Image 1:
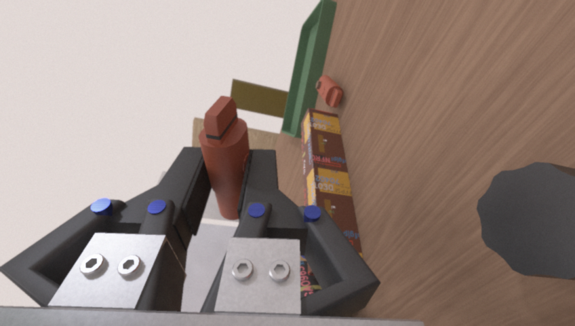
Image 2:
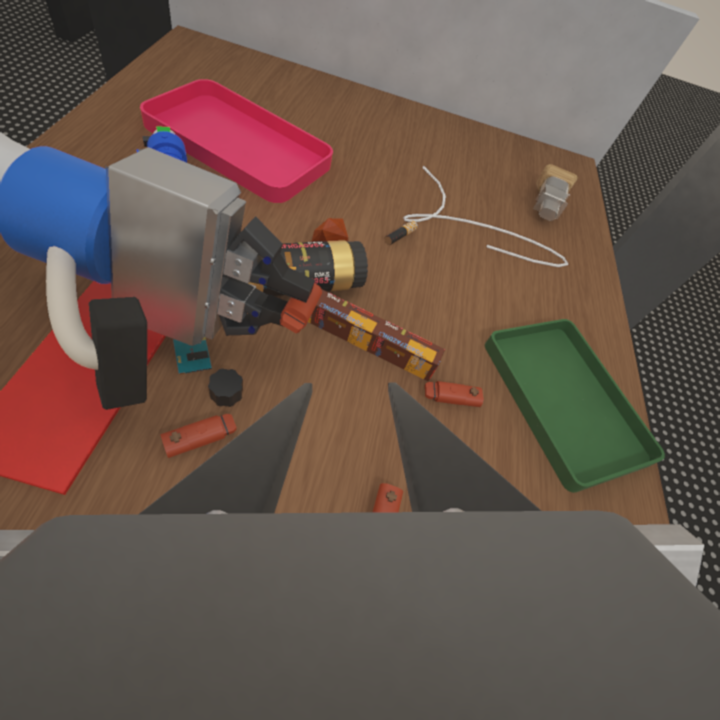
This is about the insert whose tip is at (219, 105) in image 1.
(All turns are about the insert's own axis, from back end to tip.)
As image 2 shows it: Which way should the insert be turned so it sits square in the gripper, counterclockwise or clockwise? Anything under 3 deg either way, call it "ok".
Counterclockwise

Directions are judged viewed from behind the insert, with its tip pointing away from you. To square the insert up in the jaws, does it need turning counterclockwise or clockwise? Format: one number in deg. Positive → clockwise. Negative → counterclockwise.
13

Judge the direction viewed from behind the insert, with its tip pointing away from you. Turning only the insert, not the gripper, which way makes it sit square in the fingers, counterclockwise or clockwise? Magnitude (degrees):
Clockwise, 13 deg

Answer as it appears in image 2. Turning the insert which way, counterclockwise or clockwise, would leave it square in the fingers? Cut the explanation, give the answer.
Counterclockwise
